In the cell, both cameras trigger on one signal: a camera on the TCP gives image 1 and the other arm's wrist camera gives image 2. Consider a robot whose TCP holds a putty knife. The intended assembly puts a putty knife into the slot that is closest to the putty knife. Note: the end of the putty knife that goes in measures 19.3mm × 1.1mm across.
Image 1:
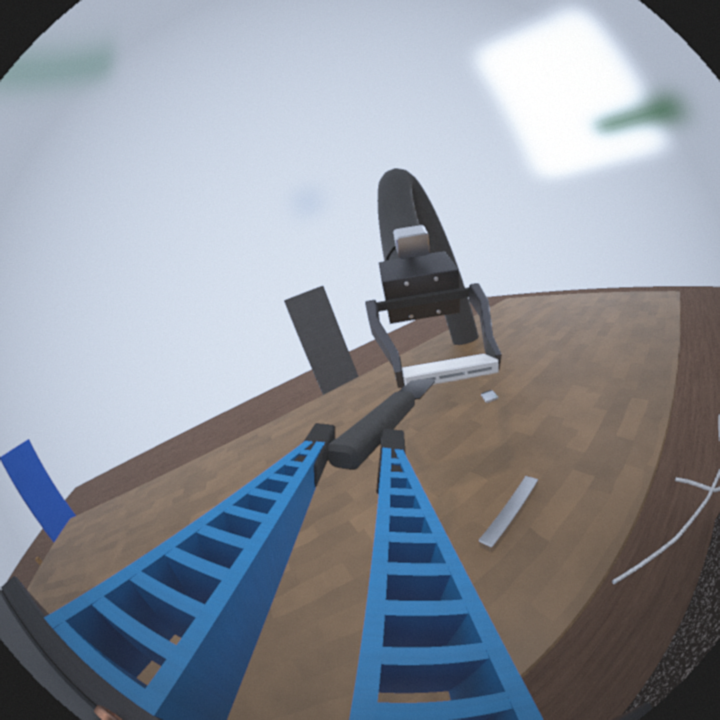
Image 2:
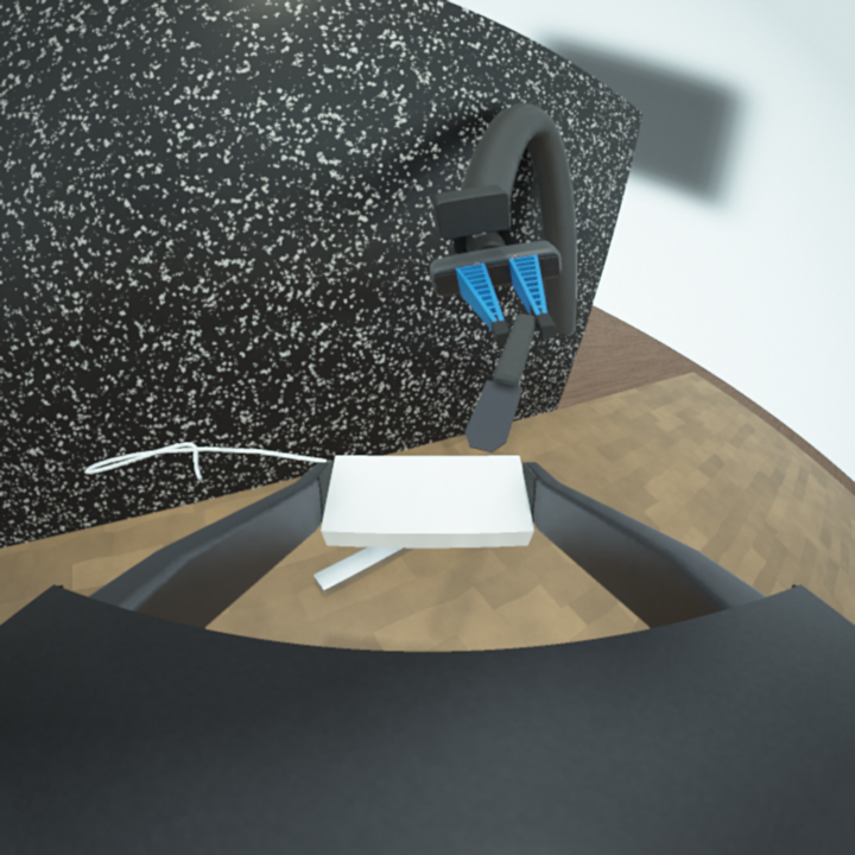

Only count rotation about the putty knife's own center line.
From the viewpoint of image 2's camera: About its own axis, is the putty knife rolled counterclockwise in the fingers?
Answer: no

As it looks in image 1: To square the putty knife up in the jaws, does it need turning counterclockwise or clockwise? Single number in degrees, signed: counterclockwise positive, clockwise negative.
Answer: -12

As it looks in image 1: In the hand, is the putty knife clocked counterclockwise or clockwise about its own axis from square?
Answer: counterclockwise
